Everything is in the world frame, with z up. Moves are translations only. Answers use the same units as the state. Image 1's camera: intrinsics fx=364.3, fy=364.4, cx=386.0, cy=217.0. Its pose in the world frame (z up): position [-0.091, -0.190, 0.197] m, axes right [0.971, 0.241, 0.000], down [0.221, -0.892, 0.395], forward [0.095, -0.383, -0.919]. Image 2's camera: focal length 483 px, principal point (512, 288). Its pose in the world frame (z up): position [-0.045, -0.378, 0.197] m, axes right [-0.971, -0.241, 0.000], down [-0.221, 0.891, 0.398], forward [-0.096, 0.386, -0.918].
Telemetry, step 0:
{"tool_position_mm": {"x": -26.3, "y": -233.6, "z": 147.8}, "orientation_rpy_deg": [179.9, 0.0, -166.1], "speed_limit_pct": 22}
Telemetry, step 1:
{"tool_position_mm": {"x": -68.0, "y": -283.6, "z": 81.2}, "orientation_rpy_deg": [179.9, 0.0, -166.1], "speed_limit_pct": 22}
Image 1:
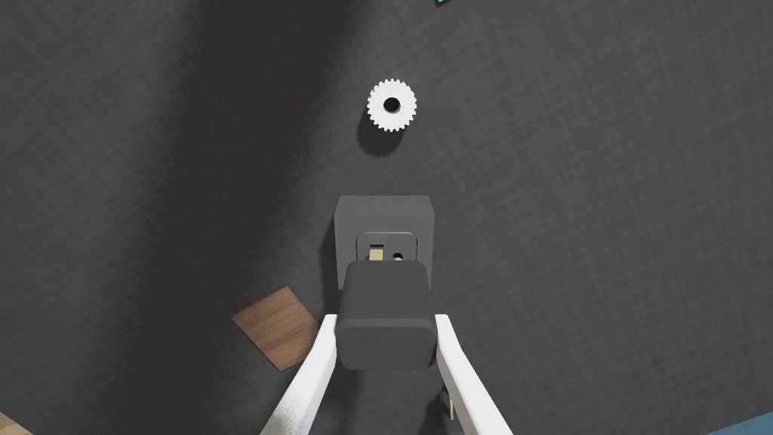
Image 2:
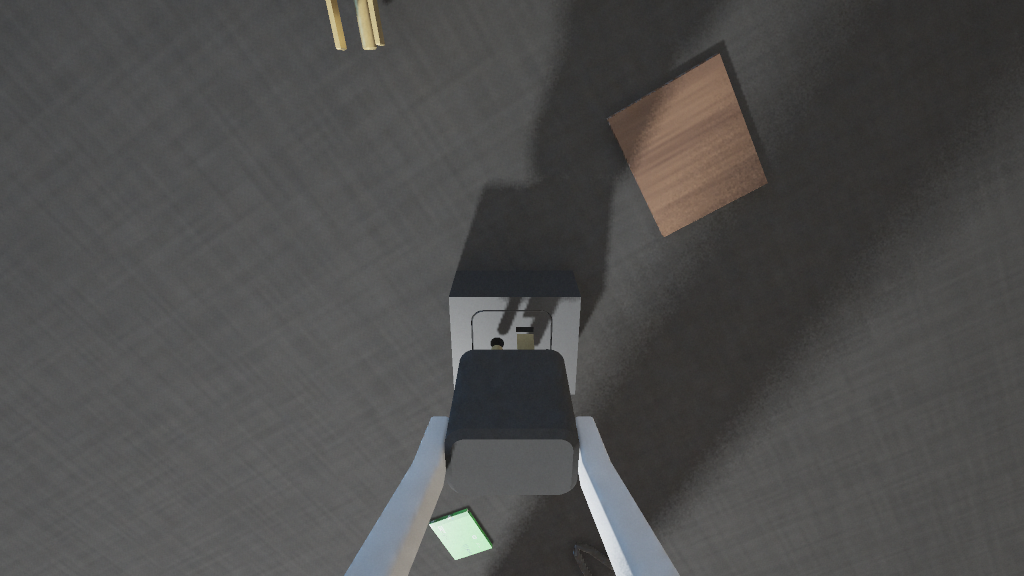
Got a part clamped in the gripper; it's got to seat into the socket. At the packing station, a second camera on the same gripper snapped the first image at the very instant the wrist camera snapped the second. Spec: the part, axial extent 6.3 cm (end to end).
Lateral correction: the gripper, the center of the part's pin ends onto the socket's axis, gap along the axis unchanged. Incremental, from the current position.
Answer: {"x": 0.1, "y": -0.2, "z": 0.0}

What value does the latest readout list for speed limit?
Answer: 22%

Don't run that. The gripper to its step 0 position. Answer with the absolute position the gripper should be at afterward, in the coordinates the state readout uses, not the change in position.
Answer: {"x": -26.3, "y": -233.6, "z": 147.8}
